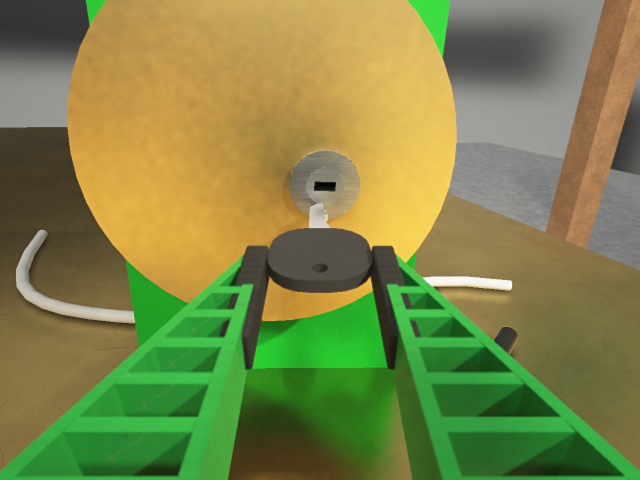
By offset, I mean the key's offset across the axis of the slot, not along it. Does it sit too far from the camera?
Yes.
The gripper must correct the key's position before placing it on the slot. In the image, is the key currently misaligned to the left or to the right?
To the left
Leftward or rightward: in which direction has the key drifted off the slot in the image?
Leftward
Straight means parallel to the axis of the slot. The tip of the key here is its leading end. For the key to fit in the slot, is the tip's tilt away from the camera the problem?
No
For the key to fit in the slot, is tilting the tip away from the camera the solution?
Yes
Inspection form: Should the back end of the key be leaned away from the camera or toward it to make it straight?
The back end should be leaned 6° toward the camera.
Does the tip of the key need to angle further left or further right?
Further left
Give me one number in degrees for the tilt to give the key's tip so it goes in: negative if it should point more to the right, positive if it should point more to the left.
+4°
